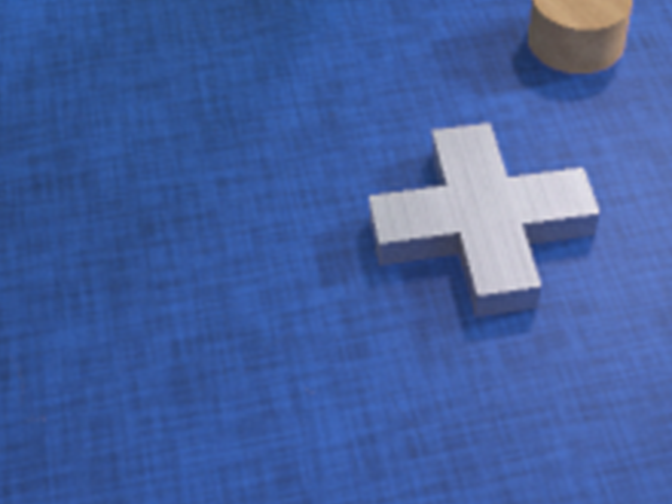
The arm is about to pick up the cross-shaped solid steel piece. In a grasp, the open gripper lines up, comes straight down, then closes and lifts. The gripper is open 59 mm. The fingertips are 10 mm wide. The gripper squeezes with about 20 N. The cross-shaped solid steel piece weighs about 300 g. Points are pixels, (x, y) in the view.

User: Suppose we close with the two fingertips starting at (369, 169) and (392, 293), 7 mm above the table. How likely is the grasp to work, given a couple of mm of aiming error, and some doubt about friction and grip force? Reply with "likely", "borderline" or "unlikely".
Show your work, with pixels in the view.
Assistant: Way in: clear.
The fingers overlap it by 5 mm from their tips.
Width at the pads: 21 mm
Once gripped, the pads press on it head-on.
Weight: about 300 g
Center of mass: (483, 215), 38 mm horizontally from the middle of where it's gripped
The pads can hold that.
Answer: likely
